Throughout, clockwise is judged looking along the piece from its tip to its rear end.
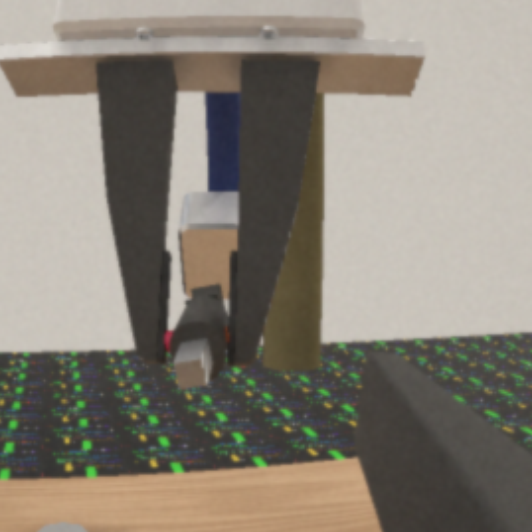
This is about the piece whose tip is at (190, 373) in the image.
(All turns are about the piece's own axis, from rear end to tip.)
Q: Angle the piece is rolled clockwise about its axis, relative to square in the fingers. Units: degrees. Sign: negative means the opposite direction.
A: -11
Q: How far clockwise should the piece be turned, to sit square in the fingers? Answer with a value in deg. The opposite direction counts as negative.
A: +11
